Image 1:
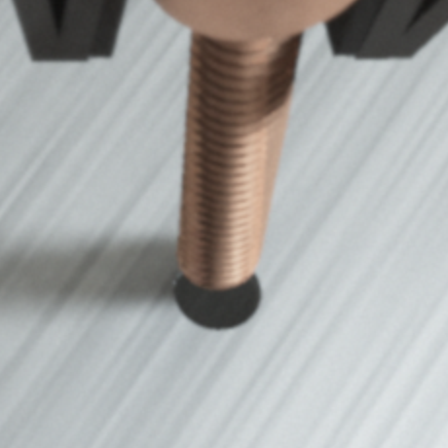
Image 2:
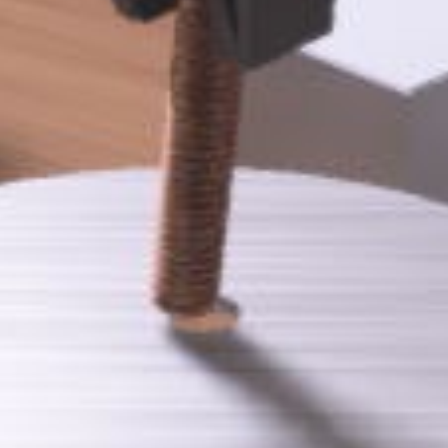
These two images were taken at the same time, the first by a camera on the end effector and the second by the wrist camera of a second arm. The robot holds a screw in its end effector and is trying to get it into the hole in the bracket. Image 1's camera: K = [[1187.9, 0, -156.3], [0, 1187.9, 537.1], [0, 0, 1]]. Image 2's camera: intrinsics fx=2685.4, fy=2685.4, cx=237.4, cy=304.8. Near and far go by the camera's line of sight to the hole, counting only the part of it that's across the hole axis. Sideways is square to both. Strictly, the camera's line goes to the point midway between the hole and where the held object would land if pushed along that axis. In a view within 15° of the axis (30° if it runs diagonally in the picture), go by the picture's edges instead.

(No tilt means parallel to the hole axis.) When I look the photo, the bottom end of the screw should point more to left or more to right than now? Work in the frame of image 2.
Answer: right

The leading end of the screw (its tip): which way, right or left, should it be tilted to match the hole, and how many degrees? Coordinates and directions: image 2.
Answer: Right, 7°

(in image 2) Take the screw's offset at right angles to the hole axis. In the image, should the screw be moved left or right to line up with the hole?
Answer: Right

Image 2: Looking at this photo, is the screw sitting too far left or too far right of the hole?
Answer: It's sitting too far left.

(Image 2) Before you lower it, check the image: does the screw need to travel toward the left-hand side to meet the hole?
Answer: No

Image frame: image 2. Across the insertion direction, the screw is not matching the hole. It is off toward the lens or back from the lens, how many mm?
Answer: Toward the lens, 1.5 mm.

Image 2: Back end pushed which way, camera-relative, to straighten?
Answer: Away from the camera.

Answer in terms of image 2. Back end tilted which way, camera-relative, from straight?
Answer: Toward the camera.

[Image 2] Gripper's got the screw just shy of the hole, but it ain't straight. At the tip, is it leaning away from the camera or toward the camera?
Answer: Away
